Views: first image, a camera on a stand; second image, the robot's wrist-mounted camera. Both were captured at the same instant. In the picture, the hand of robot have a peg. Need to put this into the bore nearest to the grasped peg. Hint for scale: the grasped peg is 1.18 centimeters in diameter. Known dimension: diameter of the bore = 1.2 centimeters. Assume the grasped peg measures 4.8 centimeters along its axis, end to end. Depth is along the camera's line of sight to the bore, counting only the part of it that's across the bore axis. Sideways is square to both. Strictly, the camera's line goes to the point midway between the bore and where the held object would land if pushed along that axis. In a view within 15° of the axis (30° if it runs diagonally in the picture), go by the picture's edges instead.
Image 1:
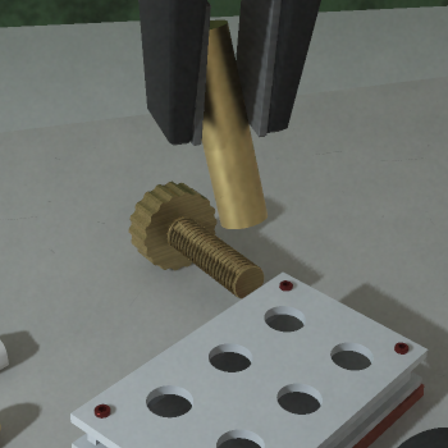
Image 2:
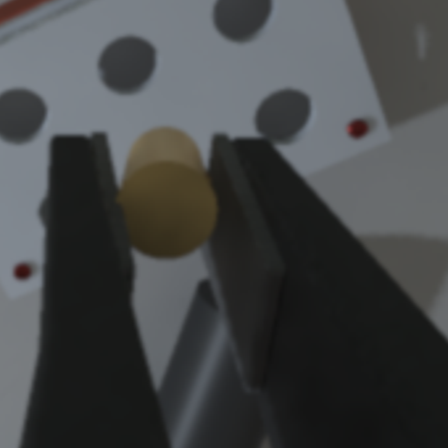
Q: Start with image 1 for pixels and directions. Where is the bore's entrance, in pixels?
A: (230, 357)
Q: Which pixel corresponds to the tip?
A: (244, 219)
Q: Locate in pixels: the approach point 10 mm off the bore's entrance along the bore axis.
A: (232, 328)
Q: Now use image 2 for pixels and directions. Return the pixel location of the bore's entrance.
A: (128, 65)
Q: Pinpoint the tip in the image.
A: (164, 163)
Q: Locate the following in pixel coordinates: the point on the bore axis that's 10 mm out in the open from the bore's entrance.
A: (134, 83)
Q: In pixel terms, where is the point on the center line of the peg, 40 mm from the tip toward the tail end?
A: (165, 201)
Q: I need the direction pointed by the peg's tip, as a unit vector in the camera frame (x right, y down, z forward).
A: [0.16, -0.20, 0.97]
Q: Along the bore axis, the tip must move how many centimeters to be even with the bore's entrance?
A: 4.48 cm
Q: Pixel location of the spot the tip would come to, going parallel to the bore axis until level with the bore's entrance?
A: (131, 69)
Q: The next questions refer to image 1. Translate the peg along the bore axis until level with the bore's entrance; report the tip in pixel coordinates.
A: (233, 358)
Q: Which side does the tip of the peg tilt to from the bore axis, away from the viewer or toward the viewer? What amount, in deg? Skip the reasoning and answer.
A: toward, 12 deg
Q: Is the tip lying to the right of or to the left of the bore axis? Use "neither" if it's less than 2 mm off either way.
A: neither
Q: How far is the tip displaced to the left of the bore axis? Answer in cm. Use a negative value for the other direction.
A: -0.08
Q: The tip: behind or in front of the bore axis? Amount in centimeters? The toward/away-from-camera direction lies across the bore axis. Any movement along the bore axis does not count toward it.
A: in front, 0.04 cm
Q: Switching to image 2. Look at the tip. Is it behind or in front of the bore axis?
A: behind
